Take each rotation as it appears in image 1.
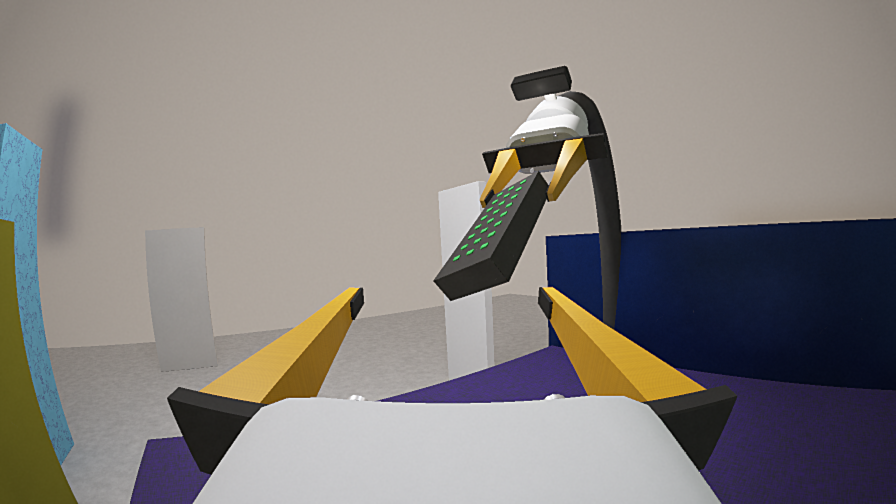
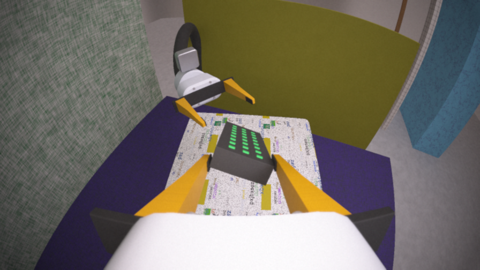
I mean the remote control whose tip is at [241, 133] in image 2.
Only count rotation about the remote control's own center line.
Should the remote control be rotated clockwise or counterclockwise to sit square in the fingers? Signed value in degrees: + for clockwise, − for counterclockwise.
20
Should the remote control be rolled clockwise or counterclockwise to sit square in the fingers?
clockwise
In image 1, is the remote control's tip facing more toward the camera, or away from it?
toward
